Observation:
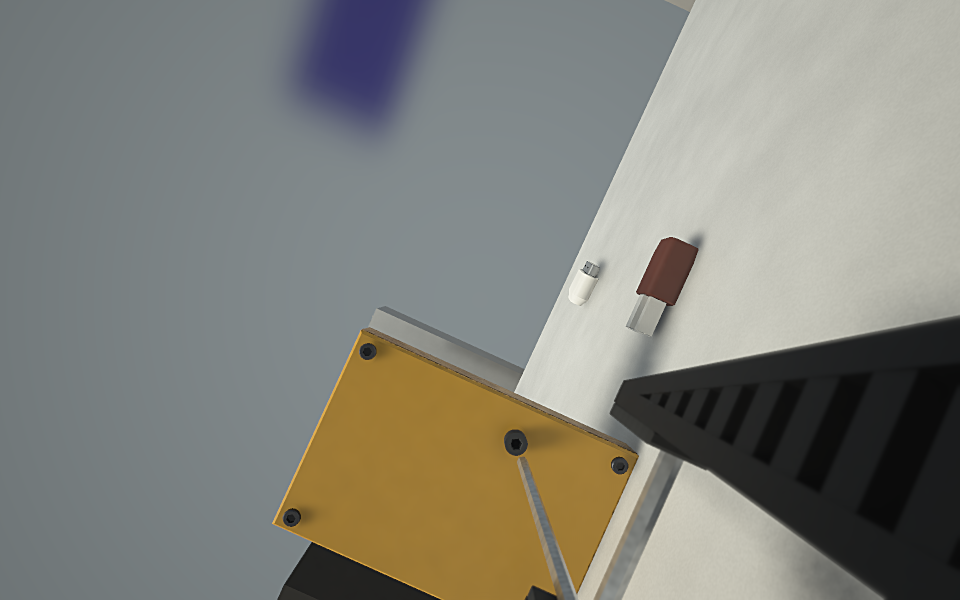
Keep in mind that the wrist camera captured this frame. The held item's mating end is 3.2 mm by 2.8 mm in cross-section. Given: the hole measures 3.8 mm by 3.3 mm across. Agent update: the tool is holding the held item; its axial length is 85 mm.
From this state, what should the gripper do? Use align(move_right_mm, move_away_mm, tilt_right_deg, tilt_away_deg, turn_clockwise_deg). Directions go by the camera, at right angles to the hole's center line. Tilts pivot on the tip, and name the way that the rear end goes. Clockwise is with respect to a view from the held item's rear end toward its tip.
align(-0.1, -0.1, 0, 0, 0)
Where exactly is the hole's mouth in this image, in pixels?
[516, 444]
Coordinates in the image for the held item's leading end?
[522, 461]
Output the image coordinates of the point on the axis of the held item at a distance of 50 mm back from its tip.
[547, 538]
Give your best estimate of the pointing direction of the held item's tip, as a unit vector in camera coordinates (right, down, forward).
[-0.02, 0.01, 1.00]
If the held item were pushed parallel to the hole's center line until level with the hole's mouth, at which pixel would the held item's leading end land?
[516, 444]
